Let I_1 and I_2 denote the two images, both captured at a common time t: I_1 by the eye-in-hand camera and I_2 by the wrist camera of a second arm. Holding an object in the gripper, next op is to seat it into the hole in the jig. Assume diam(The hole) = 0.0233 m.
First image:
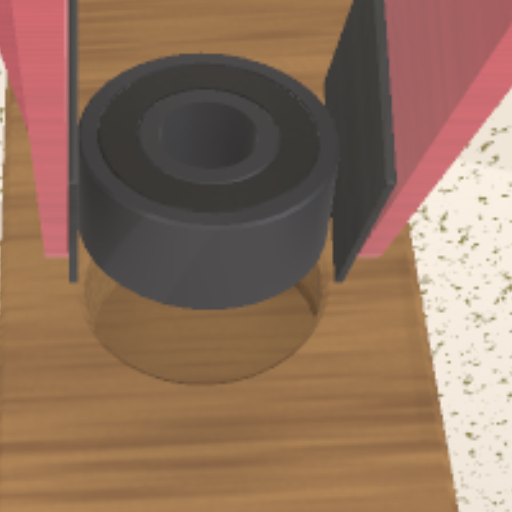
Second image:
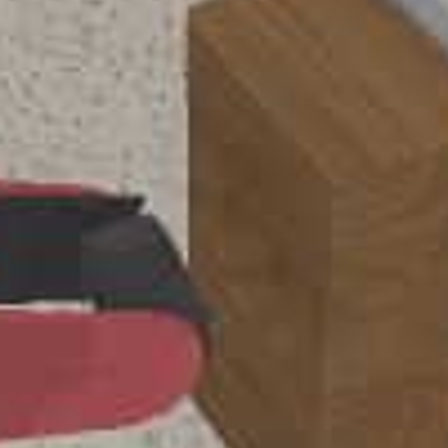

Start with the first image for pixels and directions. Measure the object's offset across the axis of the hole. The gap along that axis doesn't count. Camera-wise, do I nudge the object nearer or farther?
farther
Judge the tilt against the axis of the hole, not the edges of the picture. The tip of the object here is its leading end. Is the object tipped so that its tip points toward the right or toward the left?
Its tip points toward the left.
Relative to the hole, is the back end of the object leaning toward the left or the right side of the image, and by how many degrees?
Toward the right side, 4.2 degrees
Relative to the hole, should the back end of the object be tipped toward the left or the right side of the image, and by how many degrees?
Toward the left side, 4.2 degrees
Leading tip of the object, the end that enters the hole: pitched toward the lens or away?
Toward the lens
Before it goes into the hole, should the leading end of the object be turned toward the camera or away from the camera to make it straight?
away
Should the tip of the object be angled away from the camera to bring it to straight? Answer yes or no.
yes
